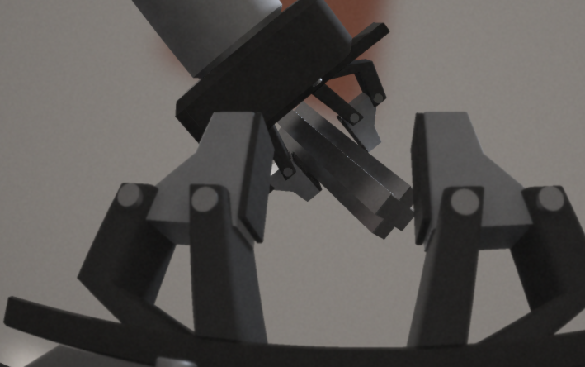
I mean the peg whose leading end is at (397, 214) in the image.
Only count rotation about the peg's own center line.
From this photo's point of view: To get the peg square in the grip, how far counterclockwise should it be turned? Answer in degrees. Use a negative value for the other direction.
-7

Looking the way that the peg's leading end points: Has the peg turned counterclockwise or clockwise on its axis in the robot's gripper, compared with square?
Clockwise

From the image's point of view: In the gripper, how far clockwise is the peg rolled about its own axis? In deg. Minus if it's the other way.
-7
